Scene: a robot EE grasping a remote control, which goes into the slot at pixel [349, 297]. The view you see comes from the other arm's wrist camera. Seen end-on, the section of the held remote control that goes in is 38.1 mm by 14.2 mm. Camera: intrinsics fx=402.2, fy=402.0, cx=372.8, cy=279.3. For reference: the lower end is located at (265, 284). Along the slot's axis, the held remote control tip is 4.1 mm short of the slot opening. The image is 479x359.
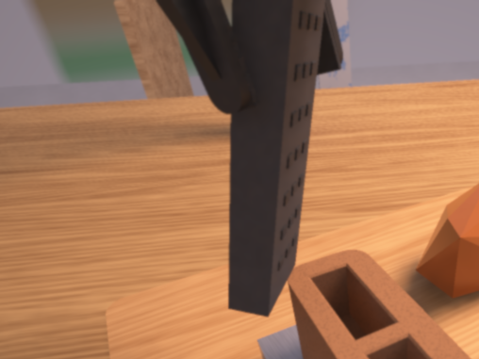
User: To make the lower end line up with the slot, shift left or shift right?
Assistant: right

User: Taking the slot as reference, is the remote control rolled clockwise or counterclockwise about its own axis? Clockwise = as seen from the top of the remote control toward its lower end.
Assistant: clockwise

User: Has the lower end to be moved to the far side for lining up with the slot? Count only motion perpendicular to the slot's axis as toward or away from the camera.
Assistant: no

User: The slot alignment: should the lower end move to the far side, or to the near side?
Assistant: near side

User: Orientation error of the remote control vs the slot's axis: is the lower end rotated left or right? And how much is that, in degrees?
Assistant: 13.7° left

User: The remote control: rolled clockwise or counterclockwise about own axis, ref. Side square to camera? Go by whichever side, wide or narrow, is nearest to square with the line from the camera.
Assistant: clockwise

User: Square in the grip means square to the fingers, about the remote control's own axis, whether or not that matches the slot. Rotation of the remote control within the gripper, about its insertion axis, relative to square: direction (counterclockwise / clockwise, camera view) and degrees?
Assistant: counterclockwise, 18.0°

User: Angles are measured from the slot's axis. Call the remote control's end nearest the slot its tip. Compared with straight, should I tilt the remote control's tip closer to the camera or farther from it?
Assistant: Farther from the camera.

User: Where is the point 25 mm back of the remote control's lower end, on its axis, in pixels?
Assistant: (269, 226)

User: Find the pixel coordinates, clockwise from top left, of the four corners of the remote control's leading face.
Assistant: (262, 258), (295, 265), (268, 317), (228, 309)

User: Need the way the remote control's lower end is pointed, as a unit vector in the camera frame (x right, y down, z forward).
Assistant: [-0.20, 0.83, 0.52]

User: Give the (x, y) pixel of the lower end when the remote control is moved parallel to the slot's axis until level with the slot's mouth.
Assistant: (267, 292)

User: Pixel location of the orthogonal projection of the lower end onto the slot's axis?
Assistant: (349, 289)

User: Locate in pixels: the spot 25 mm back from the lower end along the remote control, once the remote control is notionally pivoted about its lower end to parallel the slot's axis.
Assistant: (251, 229)
